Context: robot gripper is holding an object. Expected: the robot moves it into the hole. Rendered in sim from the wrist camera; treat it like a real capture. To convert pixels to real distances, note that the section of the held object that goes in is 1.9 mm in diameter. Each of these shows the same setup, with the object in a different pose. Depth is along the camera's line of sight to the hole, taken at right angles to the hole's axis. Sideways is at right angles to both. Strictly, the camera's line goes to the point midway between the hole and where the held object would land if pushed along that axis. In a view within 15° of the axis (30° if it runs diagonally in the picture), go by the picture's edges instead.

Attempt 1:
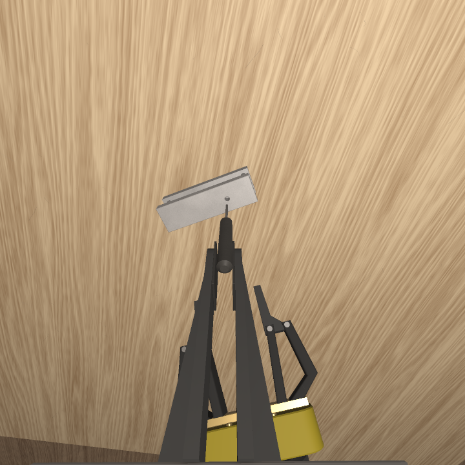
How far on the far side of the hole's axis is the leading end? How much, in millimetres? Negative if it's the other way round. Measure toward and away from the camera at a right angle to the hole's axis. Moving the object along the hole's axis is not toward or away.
0.5
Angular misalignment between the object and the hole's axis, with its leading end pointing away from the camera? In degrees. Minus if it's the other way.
0
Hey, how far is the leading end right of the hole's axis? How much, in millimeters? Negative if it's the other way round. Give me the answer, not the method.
0.0
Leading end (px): [226, 204]
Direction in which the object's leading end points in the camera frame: [0.00, -0.46, 0.89]

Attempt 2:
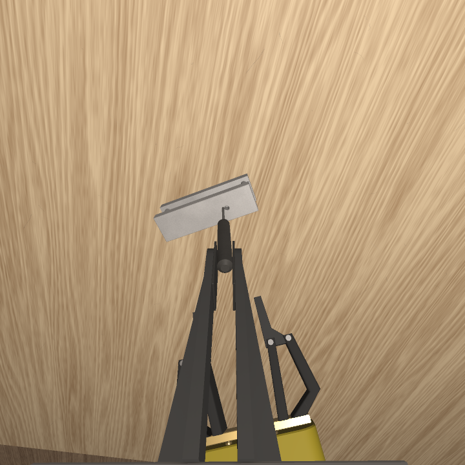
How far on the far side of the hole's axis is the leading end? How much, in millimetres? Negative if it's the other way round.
-1.0
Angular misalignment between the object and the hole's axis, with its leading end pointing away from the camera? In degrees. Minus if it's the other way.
2
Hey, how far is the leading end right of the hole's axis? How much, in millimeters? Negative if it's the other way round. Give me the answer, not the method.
-3.2
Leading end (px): [223, 206]
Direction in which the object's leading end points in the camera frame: [-0.04, -0.43, 0.90]

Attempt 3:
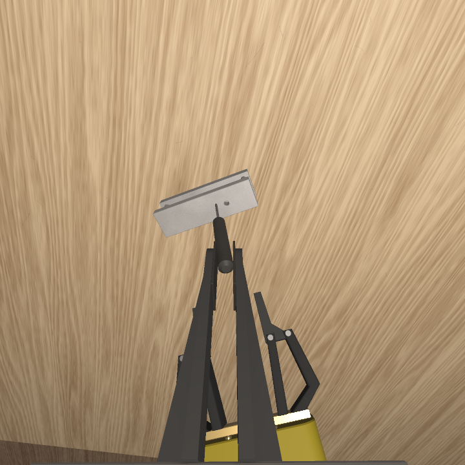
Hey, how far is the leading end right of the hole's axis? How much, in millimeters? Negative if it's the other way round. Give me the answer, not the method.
-8.7
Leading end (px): [215, 203]
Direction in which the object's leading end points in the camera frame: [-0.11, -0.47, 0.88]

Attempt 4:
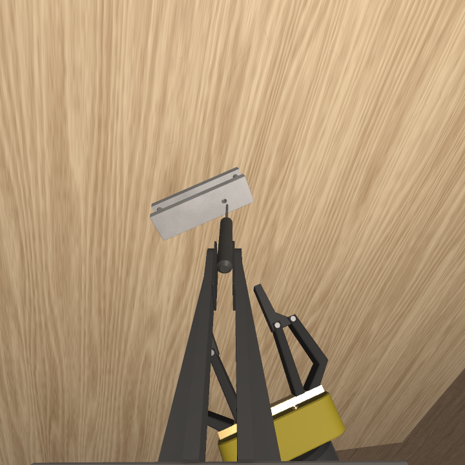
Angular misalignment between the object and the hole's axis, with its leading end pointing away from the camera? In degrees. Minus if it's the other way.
5
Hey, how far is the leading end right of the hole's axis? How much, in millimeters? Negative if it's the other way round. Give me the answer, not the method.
1.2
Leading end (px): [227, 204]
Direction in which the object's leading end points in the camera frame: [0.00, -0.46, 0.89]

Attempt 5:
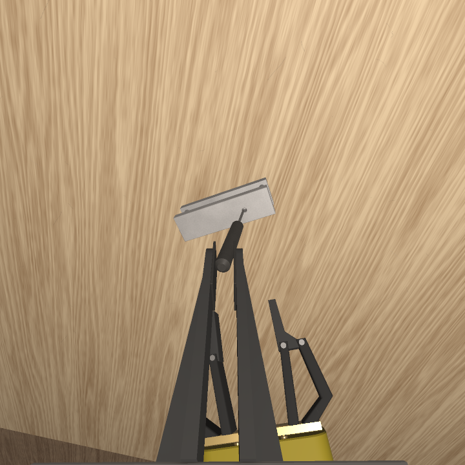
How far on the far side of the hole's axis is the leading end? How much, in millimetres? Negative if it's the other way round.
-2.4
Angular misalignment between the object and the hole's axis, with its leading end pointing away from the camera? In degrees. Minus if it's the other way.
1
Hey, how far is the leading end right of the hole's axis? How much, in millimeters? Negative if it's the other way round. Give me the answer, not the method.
-0.6
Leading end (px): [243, 209]
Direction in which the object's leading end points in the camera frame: [0.16, -0.40, 0.90]

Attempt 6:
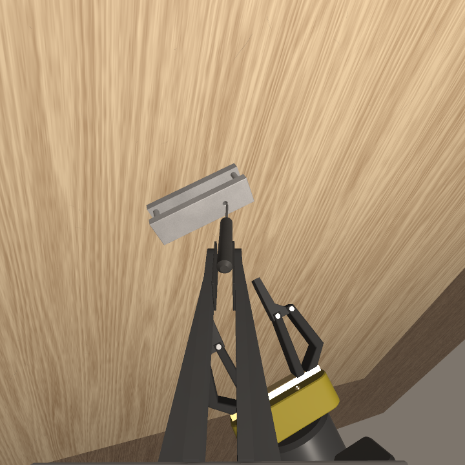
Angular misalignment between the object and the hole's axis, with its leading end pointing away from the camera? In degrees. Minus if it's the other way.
17
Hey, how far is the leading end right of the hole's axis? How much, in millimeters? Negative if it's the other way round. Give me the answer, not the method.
1.2
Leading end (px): [227, 204]
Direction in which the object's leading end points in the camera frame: [0.00, -0.46, 0.89]

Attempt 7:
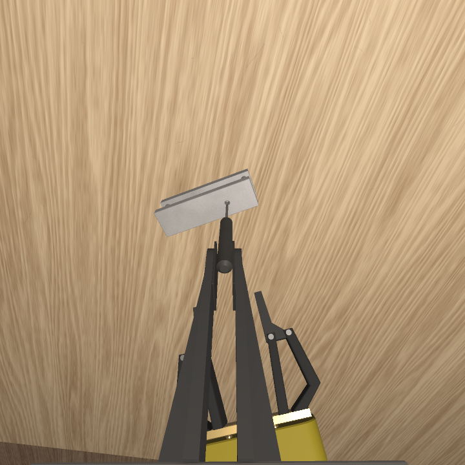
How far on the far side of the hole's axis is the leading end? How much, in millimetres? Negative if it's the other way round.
0.0
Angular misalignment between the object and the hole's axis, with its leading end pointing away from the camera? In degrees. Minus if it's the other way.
0
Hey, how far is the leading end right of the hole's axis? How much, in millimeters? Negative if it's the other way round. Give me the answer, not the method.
0.0
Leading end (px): [227, 204]
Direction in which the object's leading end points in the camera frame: [0.00, -0.46, 0.89]
